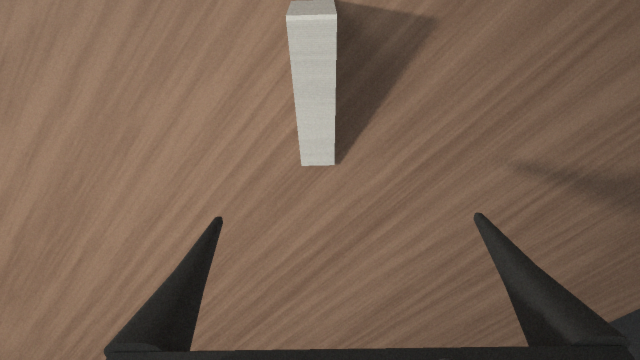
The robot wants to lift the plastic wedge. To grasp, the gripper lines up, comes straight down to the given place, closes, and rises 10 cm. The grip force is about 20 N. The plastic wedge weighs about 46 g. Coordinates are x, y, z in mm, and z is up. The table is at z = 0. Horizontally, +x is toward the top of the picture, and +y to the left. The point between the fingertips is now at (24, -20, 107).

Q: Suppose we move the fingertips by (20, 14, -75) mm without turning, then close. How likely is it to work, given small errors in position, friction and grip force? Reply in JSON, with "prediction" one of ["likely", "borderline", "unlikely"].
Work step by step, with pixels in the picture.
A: Open fingertips: (221, 96) and (405, 93)
Their height above the table: 32 mm
Way in: clear.
Between the pads: nothing. They close 5 mm short of it.
Answer: {"prediction": "unlikely"}
